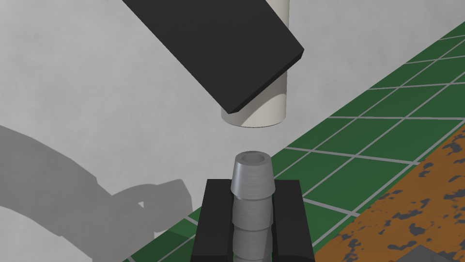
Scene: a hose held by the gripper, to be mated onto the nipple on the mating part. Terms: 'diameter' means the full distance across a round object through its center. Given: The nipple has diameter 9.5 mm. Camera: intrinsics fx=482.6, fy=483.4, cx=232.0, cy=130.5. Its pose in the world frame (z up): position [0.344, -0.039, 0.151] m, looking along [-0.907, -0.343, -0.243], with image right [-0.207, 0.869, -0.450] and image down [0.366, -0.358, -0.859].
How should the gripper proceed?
It's lined up and straight, so guide it straight on.
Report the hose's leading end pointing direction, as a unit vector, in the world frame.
[0.00, -0.45, -0.89]
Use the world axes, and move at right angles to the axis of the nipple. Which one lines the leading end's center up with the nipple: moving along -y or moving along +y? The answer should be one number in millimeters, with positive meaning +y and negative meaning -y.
0.0
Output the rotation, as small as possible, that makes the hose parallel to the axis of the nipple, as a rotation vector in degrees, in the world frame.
[0, 0, 0]
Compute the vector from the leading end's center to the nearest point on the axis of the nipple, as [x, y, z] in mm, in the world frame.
[0.0, 0.0, 0.0]
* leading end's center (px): (253, 116)
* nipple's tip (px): (253, 158)
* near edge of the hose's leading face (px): (253, 128)
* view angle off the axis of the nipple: 65°
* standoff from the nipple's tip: 9.2 mm
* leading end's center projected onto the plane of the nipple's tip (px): (253, 158)
